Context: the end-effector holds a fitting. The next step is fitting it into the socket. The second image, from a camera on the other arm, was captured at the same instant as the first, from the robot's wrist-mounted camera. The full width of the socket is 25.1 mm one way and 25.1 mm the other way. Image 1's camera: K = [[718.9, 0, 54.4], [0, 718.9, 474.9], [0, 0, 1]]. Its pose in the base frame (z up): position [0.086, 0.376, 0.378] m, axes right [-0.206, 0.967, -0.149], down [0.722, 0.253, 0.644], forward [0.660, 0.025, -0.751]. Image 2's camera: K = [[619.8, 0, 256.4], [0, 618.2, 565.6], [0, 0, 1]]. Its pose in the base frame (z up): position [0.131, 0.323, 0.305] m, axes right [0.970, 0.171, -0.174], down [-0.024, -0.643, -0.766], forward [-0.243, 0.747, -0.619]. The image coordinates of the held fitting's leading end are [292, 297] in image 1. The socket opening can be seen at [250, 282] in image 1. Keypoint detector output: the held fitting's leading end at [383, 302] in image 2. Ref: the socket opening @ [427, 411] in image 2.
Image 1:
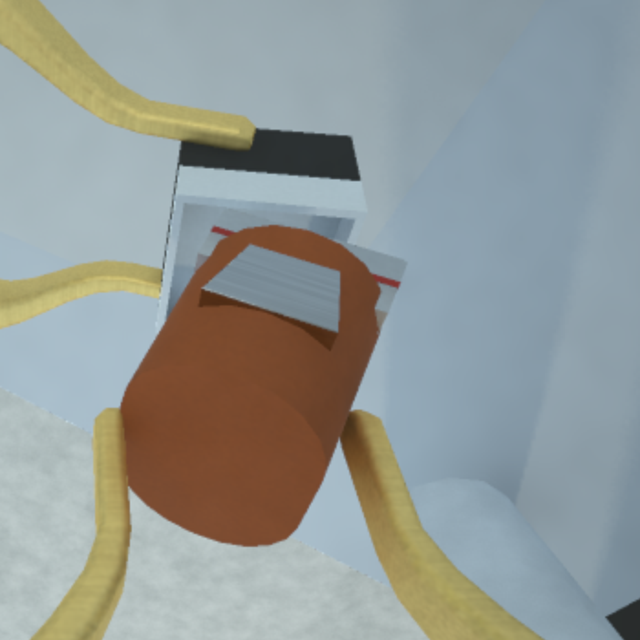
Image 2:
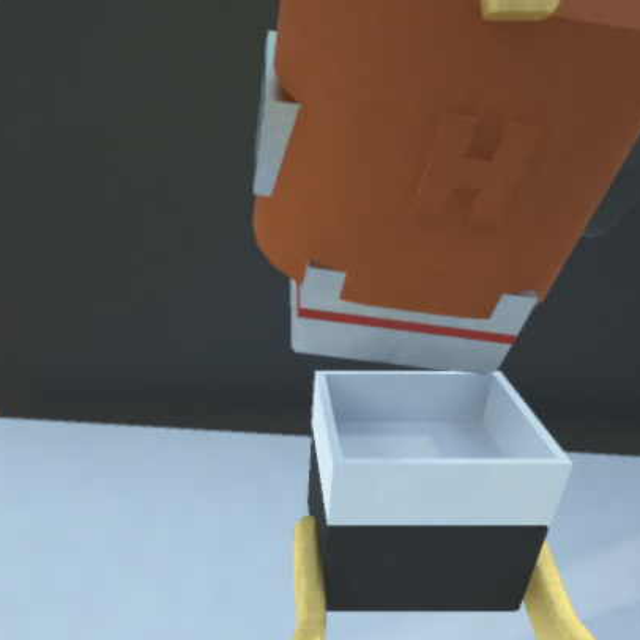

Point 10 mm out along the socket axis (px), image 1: [251, 321]
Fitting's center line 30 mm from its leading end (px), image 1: [216, 454]
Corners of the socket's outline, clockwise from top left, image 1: [183, 203], [355, 218], [307, 350], [162, 334]
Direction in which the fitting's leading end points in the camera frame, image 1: [0.46, -0.76, 0.46]
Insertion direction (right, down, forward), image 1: [0.16, -0.77, 0.62]
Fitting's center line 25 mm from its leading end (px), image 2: [465, 61]
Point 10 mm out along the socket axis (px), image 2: [441, 335]
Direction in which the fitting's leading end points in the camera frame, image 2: [-0.13, 0.52, 0.84]
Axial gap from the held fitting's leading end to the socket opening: 0.0126 m
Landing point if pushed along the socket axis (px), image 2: [371, 397]
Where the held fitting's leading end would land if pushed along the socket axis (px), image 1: [288, 248]

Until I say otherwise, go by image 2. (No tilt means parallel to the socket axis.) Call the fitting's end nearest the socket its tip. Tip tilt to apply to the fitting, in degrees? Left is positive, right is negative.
-12°

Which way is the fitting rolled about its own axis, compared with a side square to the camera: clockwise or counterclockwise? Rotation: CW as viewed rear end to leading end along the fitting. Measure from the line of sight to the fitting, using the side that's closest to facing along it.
Counterclockwise

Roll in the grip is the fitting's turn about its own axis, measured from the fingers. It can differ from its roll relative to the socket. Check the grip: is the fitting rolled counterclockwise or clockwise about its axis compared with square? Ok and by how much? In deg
Counterclockwise, 3°

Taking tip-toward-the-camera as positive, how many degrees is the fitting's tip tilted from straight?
-17 degrees

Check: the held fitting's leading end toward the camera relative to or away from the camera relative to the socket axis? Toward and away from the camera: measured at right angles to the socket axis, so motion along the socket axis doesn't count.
Away

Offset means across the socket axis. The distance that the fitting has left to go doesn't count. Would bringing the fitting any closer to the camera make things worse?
No

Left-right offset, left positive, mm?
7.6 mm

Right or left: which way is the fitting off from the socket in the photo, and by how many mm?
Left, 7.6 mm

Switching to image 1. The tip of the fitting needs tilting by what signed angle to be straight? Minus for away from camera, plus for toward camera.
-2°

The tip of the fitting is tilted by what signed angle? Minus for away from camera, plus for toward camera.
+2°

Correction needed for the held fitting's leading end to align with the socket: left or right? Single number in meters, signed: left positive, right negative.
0.0060

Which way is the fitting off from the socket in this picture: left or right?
right
